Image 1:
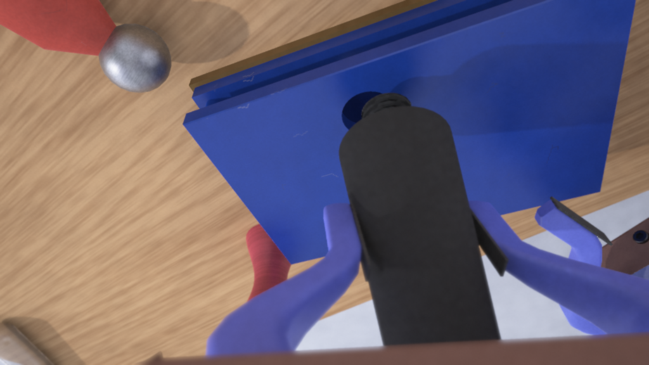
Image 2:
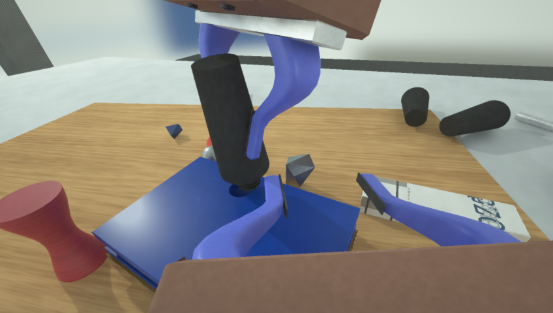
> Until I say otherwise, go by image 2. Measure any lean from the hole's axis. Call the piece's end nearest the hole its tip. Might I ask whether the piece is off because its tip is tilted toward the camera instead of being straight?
No
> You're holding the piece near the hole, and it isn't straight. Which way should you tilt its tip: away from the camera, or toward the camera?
toward
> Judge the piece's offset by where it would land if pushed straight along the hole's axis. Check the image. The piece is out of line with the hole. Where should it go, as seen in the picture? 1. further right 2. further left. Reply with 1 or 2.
2
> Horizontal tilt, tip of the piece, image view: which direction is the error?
Right
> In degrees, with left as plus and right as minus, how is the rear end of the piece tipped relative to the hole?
+5°
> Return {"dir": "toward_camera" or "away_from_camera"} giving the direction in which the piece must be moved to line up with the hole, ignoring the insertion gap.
{"dir": "away_from_camera"}
